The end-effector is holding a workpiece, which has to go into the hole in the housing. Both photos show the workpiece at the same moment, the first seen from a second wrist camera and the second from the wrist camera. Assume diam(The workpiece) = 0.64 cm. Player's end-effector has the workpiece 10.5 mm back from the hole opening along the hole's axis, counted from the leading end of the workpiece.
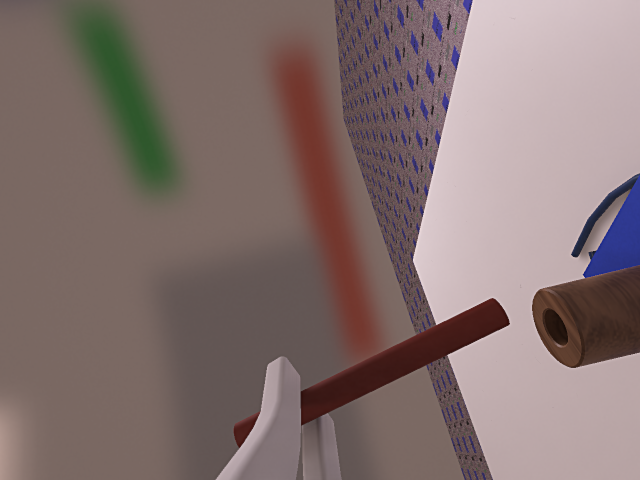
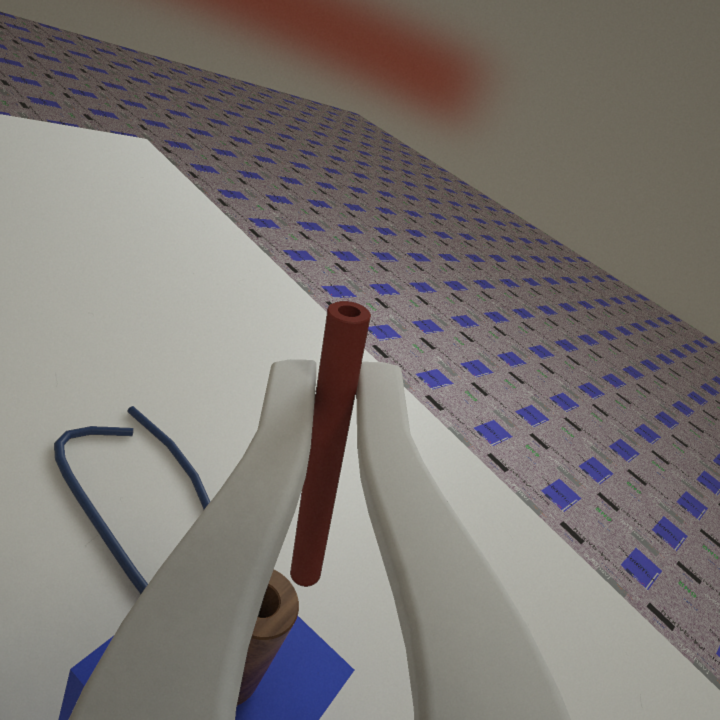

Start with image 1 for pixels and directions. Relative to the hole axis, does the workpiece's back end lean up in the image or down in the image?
Down
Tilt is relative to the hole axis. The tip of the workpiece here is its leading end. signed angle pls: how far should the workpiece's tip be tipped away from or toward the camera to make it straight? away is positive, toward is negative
+6°
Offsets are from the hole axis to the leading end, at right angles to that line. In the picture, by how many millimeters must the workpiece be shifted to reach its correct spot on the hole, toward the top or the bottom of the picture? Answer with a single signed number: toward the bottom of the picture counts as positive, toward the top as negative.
+5.7 mm
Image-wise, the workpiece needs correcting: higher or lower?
Lower
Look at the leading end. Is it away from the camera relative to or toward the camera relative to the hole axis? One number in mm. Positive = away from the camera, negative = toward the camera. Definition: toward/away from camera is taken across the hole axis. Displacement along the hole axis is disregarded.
-2.2
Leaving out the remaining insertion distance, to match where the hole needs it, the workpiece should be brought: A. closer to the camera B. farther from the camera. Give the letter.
B
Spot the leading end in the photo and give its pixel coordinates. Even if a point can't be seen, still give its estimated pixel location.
(500, 311)
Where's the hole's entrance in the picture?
(554, 327)
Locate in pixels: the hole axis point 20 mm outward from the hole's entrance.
(461, 349)
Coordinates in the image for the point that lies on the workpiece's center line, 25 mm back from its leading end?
(393, 363)
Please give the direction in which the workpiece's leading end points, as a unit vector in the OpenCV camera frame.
[0.89, -0.45, -0.05]
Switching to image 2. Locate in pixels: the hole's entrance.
(261, 599)
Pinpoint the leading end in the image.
(305, 572)
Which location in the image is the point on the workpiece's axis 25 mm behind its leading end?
(319, 488)
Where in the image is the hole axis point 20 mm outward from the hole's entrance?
(291, 541)
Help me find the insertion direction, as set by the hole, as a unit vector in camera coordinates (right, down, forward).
[-0.38, 0.78, 0.50]
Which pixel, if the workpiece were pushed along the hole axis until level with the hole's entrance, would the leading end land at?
(289, 601)
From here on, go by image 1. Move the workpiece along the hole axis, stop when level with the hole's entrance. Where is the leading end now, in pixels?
(548, 299)
